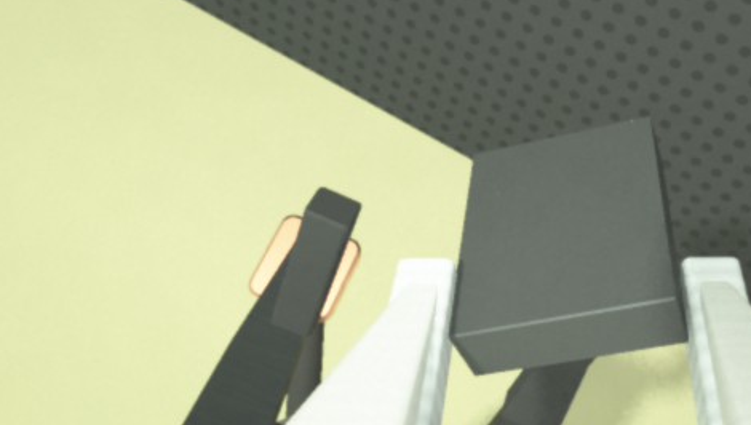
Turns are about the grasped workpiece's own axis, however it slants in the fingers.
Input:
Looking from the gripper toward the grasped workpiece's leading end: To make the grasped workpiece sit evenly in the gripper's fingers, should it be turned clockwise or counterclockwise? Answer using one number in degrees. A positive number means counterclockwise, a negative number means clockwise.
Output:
-16
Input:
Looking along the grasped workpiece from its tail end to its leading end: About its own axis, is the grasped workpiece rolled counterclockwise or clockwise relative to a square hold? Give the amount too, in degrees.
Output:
16° counterclockwise
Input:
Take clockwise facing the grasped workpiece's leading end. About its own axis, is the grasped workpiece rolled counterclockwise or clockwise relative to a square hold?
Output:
clockwise
